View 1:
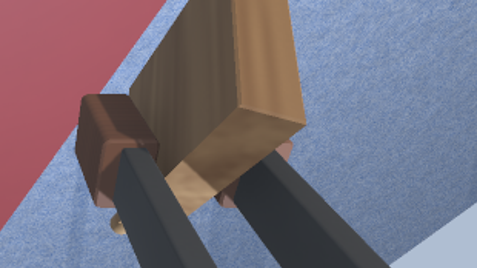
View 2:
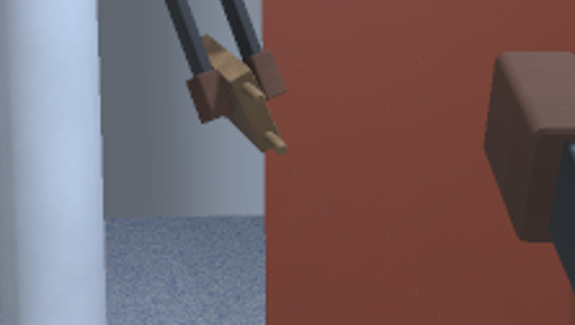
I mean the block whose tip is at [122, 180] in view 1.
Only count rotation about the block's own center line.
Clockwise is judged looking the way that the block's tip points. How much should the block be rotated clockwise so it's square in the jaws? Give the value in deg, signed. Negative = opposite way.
-14.6
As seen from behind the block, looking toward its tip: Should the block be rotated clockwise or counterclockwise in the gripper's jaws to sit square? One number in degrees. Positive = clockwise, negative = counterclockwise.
-14.6
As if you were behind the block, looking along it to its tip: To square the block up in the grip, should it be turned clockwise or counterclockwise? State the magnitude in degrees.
14.6° counterclockwise
